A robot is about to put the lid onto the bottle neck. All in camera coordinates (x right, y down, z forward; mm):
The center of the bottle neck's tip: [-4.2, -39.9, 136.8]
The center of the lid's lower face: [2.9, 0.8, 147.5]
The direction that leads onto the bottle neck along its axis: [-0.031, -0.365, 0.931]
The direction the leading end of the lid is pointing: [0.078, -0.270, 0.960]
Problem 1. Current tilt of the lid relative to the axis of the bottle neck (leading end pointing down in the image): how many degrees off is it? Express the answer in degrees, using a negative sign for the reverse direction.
5.6
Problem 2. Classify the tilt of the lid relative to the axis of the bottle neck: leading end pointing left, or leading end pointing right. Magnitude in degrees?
6.2° right
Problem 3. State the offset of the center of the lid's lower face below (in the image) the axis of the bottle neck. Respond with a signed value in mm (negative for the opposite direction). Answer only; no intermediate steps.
41.8
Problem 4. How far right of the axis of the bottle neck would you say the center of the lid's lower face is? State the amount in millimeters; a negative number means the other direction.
6.9
